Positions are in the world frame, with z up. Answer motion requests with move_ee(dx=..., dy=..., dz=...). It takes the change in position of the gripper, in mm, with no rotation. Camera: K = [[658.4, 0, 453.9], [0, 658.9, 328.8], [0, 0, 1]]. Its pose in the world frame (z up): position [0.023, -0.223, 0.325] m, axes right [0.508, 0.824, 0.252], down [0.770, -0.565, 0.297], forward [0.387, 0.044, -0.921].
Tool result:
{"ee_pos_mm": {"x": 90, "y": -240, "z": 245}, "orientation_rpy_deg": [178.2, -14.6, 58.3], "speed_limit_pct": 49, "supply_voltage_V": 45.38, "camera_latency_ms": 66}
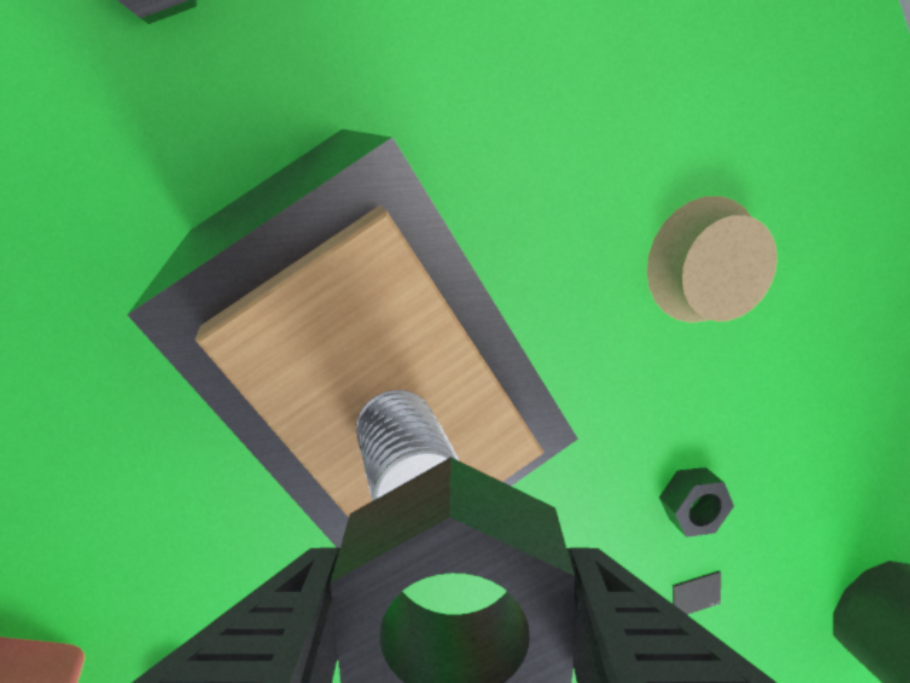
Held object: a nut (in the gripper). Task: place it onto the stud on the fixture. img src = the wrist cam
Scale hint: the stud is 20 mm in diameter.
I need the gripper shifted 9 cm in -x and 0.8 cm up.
move_ee(dx=-90, dy=0, dz=8)

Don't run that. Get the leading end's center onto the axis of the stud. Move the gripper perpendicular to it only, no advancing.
move_ee(dx=5, dy=-2, dz=0)

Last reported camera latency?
66 ms
